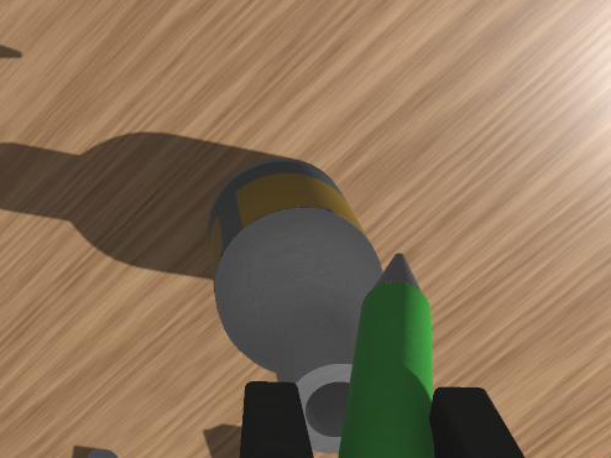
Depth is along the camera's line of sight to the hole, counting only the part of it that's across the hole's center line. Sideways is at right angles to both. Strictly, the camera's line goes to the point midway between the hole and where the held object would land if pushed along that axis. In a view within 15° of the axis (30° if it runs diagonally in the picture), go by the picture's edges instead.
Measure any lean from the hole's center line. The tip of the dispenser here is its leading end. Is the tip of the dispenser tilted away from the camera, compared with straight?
Yes

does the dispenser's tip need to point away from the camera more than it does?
no

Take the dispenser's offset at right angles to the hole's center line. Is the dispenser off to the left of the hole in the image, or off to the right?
It's off to the right.

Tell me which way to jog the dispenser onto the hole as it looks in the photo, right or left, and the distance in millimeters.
Left, 19 millimeters

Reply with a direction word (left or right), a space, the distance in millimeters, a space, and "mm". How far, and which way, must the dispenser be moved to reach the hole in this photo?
left 19 mm

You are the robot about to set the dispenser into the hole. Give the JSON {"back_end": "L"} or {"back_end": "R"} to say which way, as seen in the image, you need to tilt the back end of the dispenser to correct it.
{"back_end": "R"}

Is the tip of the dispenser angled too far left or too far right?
Too far right

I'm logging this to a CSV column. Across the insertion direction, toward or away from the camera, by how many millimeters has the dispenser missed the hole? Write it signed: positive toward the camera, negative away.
23

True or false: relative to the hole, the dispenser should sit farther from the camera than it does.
True

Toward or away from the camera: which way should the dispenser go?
Away from the camera
